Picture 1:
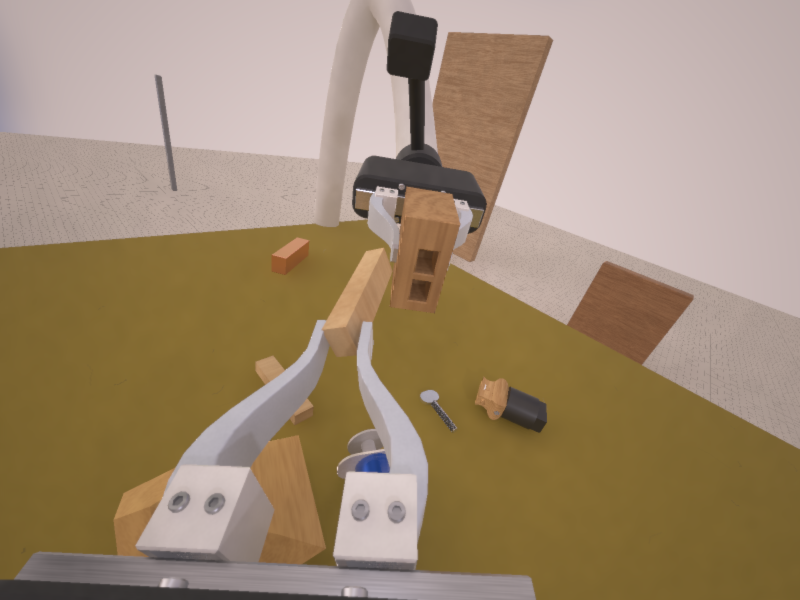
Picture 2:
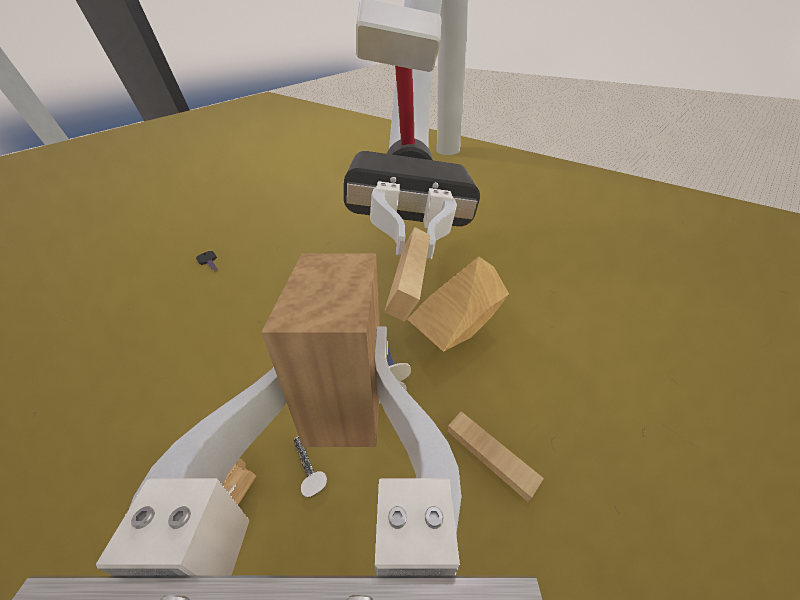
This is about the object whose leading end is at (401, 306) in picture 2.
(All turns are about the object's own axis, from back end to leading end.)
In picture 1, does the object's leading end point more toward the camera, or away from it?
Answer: away
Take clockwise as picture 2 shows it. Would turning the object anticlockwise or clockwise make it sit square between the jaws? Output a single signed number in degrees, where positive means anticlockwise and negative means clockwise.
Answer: 18
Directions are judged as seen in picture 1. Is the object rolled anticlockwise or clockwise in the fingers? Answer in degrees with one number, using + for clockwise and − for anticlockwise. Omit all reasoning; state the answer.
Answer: -18
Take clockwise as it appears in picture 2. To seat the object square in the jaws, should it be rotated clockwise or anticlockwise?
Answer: anticlockwise
